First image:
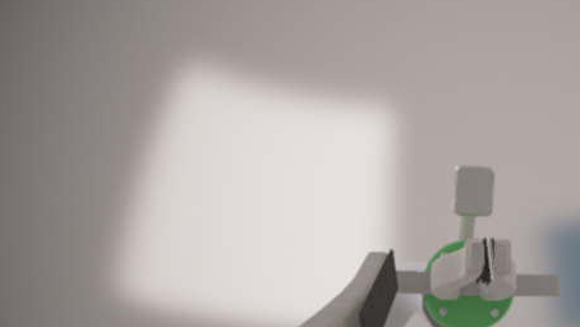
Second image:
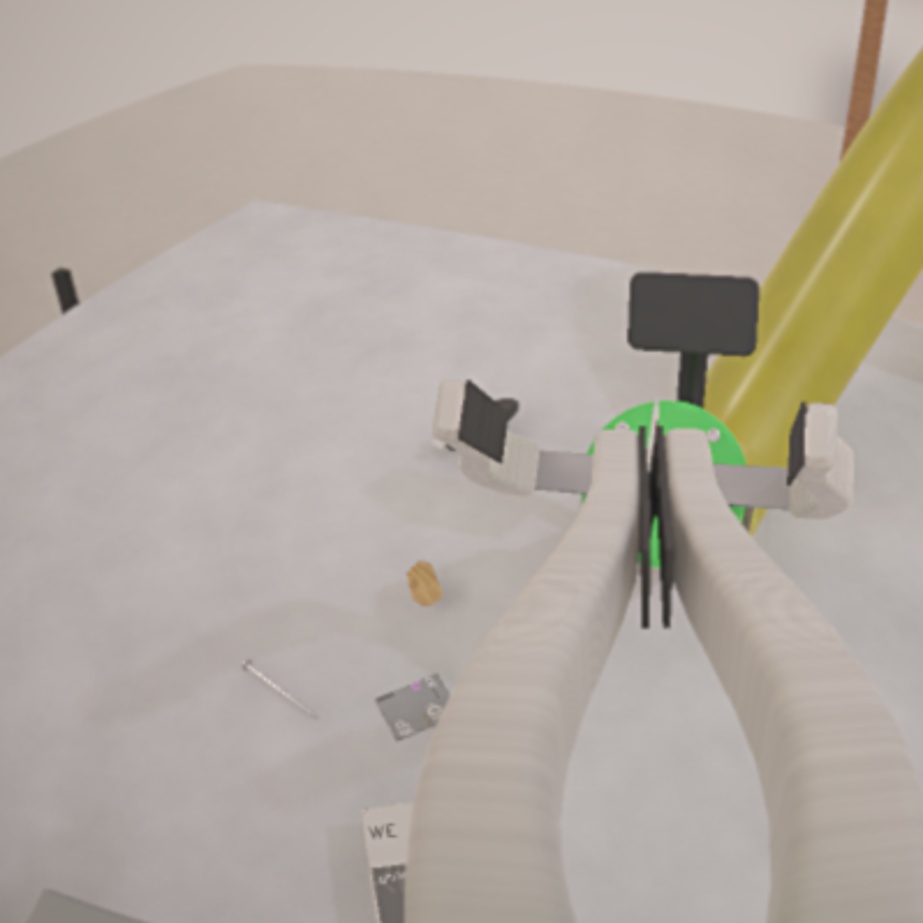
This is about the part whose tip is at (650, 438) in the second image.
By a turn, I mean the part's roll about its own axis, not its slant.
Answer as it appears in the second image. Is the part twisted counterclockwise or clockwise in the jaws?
clockwise
